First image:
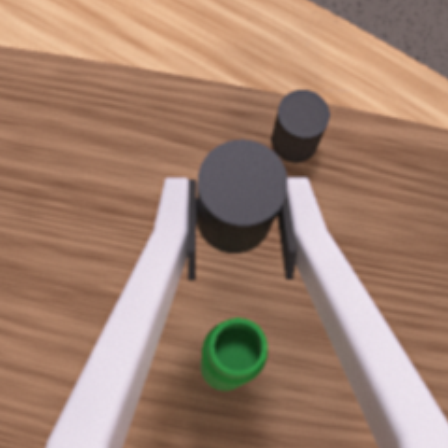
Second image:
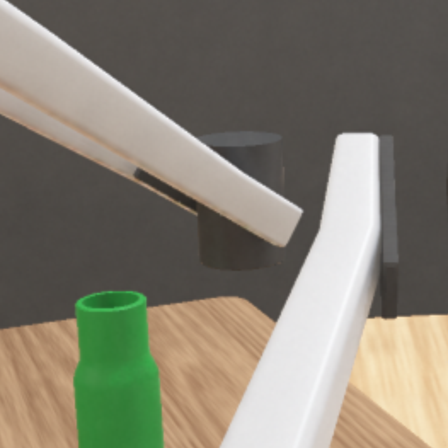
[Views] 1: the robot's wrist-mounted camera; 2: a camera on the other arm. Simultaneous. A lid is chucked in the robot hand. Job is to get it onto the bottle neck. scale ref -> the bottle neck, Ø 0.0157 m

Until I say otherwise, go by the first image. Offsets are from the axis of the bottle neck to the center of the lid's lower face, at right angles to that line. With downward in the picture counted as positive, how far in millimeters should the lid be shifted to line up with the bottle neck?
+34.9 mm
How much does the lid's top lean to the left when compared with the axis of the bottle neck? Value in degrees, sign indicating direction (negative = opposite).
-1
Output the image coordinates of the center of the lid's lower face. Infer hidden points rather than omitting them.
(233, 216)
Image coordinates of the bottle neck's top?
(238, 346)
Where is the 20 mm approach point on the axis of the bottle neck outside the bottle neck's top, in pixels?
(243, 339)
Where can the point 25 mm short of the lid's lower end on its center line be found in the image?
(241, 187)
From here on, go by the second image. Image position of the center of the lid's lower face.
(242, 258)
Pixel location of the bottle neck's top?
(110, 300)
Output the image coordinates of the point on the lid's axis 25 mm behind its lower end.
(238, 157)
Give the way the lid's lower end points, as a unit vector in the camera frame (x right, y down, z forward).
[0.02, 0.98, 0.19]
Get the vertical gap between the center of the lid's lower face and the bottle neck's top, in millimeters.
3.3 mm
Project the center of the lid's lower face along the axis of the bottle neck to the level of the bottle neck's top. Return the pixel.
(243, 272)
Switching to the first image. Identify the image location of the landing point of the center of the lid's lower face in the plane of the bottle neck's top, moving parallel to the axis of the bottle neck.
(233, 220)
